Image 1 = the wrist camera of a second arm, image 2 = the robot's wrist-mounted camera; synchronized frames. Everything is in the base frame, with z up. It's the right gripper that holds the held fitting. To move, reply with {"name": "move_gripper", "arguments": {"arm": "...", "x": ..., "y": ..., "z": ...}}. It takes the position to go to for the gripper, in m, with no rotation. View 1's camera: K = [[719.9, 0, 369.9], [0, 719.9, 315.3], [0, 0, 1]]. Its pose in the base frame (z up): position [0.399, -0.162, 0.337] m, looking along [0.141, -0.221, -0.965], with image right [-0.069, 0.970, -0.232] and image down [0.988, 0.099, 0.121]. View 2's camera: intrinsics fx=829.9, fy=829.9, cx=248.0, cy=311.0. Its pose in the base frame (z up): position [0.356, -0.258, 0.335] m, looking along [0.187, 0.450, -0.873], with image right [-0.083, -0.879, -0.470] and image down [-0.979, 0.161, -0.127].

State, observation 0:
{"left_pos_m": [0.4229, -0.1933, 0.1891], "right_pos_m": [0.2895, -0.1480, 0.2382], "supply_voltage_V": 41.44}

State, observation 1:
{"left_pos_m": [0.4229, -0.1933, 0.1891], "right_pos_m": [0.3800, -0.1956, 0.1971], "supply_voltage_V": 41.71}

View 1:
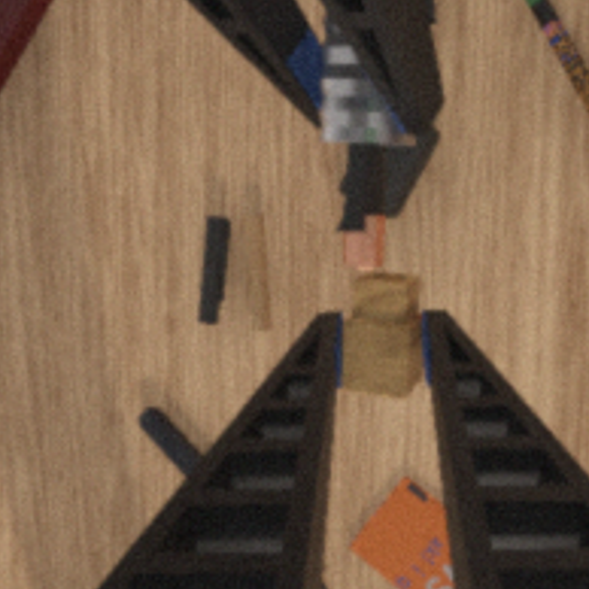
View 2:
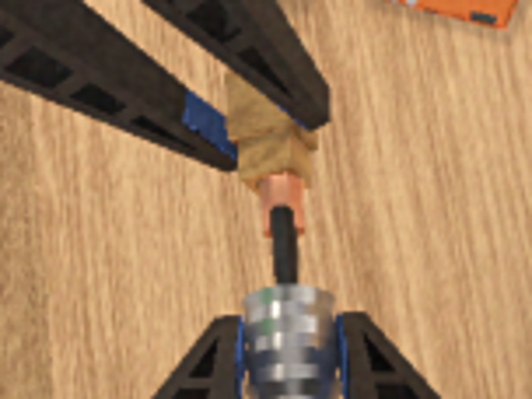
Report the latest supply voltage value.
41.71 V
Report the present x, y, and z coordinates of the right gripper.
[0.3800, -0.1956, 0.1971]
